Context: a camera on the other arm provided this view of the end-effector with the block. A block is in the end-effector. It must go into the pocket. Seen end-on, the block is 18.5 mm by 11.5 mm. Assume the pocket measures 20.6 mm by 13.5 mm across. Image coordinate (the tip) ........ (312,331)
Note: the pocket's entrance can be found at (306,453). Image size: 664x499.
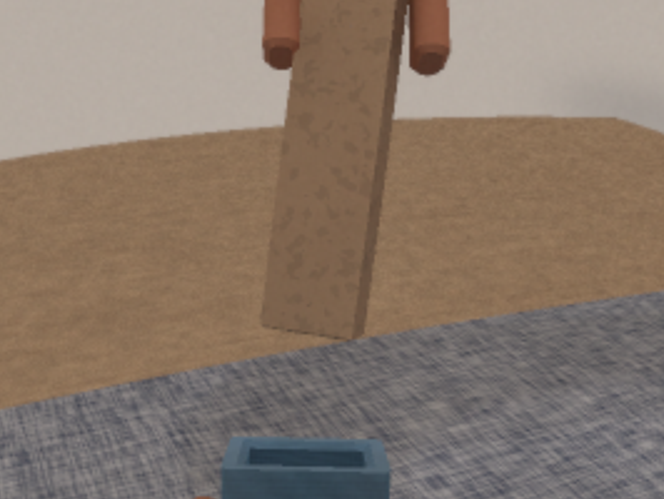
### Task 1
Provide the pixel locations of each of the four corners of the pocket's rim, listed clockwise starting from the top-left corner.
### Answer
(249,441), (363,444), (367,465), (244,462)
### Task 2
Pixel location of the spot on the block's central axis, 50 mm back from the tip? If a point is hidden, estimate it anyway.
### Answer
(344,83)
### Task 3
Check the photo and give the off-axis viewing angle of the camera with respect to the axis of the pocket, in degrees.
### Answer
74°
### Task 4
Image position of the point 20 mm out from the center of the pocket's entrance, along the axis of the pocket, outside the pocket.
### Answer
(309,338)
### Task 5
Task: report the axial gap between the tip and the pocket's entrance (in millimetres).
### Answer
17.6 mm
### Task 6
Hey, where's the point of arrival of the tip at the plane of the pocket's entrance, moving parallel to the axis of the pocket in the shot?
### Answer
(310,417)
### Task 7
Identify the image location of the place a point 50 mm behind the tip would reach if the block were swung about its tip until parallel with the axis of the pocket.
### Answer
(318,81)
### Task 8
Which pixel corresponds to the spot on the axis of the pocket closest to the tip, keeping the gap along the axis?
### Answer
(308,352)
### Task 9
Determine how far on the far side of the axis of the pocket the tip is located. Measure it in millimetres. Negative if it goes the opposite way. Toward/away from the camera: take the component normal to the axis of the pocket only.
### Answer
+26.7
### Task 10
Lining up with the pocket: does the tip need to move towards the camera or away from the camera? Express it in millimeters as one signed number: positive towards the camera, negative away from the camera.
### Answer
+26.7
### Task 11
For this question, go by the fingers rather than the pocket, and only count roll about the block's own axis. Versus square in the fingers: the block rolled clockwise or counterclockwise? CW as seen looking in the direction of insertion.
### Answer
Clockwise
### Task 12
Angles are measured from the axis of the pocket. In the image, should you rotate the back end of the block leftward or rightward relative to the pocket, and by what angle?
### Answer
Leftward, 6°
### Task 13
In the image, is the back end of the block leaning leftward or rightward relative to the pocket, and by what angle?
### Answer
Rightward, 6°
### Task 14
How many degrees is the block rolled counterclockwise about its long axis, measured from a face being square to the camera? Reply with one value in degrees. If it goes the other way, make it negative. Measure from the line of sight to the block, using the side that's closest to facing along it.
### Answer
-15
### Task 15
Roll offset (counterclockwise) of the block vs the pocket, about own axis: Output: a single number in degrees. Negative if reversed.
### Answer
-16
